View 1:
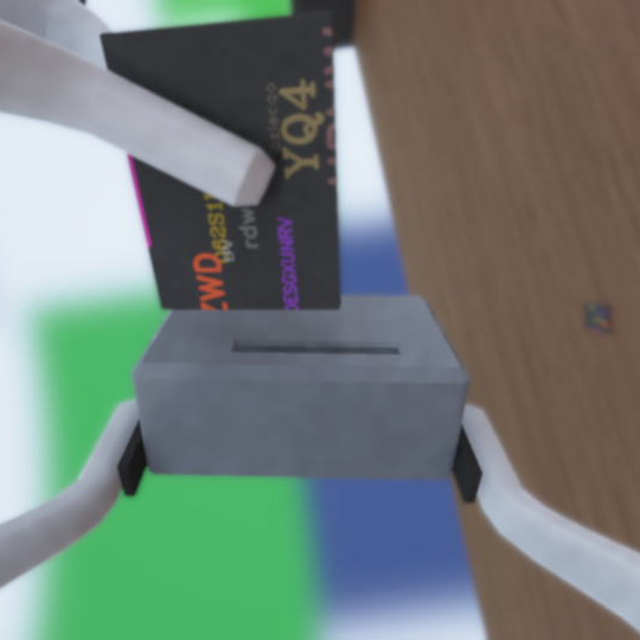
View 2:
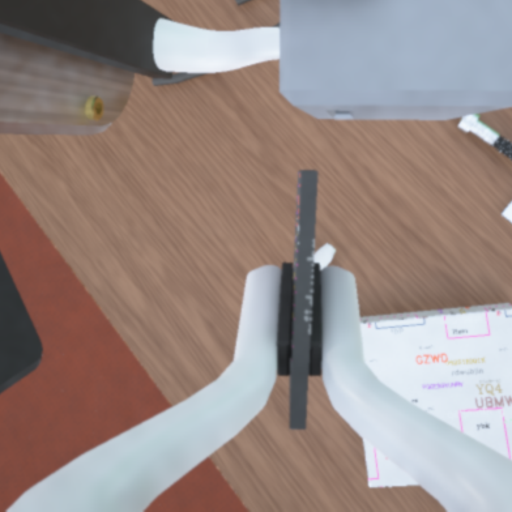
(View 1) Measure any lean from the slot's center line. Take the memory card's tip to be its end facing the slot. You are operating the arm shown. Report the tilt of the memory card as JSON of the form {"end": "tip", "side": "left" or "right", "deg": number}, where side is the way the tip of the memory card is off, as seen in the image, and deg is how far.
{"end": "tip", "side": "right", "deg": 4}

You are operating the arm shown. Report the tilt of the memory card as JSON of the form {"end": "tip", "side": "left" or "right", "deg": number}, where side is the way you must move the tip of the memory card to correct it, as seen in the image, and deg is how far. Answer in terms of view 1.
{"end": "tip", "side": "left", "deg": 4}

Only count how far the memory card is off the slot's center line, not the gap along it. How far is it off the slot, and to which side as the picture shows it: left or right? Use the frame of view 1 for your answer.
9.6 mm to the left

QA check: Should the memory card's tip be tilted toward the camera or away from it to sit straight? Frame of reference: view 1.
The tip should be tilted 2° toward the camera.

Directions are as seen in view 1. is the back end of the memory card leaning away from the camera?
no

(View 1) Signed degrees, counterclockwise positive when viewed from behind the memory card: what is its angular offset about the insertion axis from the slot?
-7

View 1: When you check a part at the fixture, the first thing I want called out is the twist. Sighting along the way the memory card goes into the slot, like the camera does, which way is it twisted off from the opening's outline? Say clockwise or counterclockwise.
clockwise

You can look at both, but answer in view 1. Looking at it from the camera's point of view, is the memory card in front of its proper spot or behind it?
front

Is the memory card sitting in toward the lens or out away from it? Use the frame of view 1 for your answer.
in

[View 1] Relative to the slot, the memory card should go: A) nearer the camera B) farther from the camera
B

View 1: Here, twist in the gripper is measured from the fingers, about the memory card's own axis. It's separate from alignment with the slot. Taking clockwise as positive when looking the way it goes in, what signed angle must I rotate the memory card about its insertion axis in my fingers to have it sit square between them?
-2°

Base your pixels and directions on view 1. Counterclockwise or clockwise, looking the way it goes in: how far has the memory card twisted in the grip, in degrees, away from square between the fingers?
clockwise, 2 degrees

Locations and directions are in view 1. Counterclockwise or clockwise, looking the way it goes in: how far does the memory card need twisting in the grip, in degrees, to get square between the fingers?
counterclockwise, 2 degrees
